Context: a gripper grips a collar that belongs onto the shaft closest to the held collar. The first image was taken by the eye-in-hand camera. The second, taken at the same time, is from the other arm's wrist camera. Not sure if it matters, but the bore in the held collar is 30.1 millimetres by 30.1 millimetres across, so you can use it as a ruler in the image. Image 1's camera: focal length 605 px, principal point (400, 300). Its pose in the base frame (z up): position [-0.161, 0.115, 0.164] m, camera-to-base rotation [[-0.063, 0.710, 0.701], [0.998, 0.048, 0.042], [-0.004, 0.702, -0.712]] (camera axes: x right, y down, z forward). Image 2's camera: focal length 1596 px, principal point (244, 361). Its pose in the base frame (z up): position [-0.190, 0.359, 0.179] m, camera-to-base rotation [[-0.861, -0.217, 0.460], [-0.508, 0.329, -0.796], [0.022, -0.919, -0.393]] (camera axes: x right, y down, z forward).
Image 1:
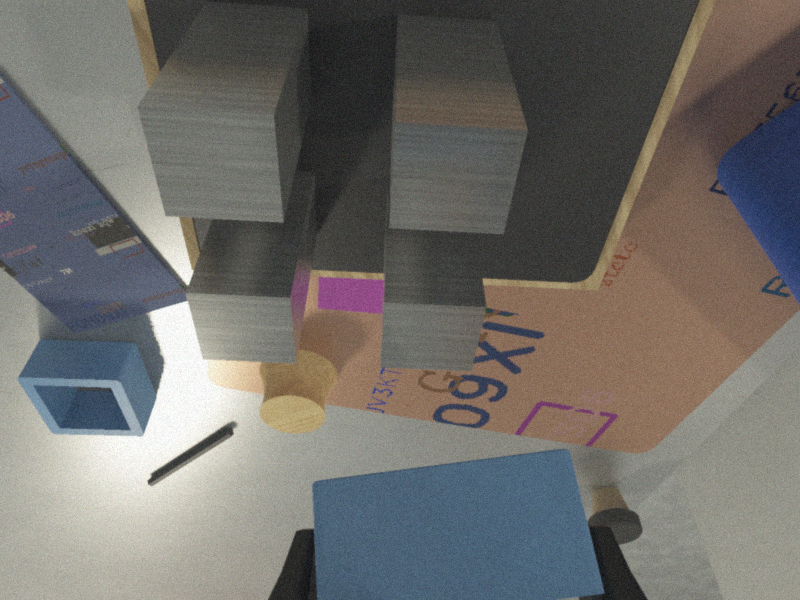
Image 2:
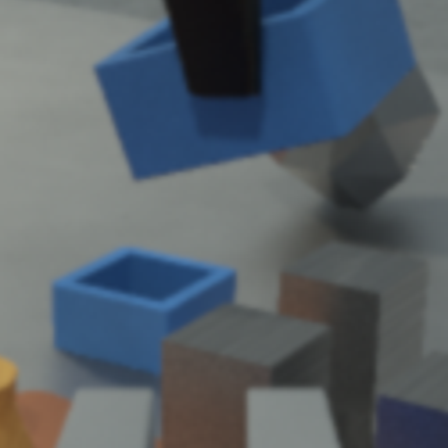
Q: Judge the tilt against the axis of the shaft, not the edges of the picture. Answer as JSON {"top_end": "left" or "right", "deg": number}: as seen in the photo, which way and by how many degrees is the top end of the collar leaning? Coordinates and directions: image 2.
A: {"top_end": "left", "deg": 19}
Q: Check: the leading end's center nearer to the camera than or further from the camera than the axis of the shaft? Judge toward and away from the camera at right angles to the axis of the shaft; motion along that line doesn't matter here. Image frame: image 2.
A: Nearer
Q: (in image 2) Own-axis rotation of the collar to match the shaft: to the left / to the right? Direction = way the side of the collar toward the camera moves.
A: Left
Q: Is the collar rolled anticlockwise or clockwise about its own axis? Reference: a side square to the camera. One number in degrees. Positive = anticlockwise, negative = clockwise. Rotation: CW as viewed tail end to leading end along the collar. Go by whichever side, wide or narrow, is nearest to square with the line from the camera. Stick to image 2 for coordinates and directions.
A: -26
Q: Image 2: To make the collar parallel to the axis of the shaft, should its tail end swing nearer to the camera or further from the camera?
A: Nearer
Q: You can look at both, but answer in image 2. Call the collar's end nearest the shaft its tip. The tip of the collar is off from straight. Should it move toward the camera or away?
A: away
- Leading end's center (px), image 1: (440, 487)
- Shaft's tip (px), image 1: (430, 338)
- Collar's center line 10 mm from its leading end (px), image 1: (448, 546)
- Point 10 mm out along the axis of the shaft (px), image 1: (431, 373)
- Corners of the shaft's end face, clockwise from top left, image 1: (384, 302), (486, 307), (471, 371), (380, 367)
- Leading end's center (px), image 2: (278, 121)
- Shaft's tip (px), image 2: (247, 332)
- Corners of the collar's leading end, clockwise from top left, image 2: (129, 183), (221, 107), (419, 61), (347, 136)
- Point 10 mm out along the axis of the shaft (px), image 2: (249, 280)
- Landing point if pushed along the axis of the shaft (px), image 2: (271, 338)
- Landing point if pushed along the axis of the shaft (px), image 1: (432, 324)
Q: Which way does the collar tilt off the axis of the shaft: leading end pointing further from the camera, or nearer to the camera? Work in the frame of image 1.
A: Nearer
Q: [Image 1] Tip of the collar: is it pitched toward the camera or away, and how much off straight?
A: Toward, 19°
